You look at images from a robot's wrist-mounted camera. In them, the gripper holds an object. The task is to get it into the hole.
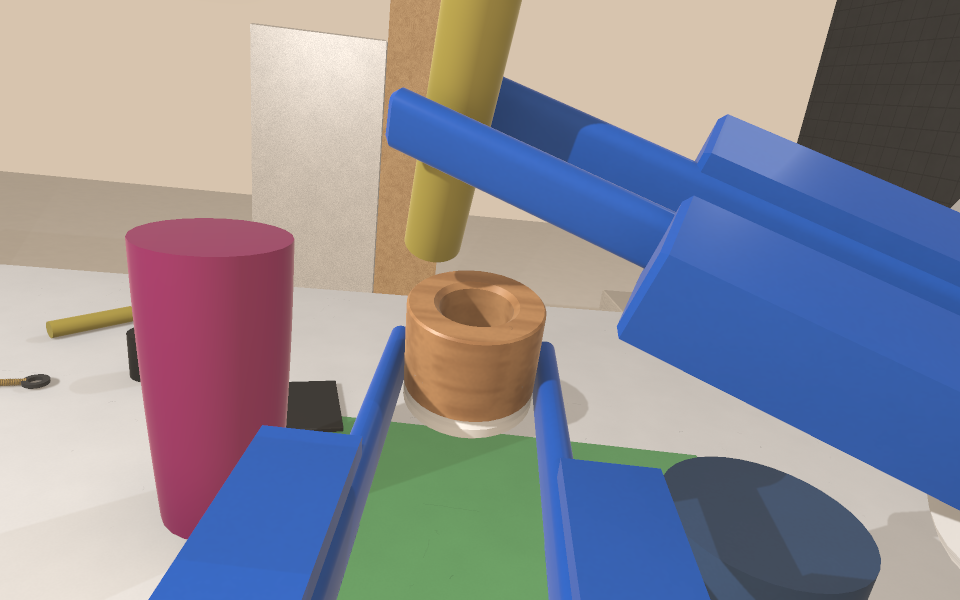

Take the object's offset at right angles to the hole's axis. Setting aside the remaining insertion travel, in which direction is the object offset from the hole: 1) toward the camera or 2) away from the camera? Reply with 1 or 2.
2

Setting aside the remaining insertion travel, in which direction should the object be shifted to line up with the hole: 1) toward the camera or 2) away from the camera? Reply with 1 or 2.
1

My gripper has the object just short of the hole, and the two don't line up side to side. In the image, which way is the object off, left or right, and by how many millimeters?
Left, 9.5 mm

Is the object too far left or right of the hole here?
left

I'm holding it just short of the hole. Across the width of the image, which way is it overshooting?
To the left.

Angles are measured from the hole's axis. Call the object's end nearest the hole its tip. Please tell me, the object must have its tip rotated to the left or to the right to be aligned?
To the right.

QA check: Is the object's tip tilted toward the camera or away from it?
The tip is tilted 17° away from the camera.
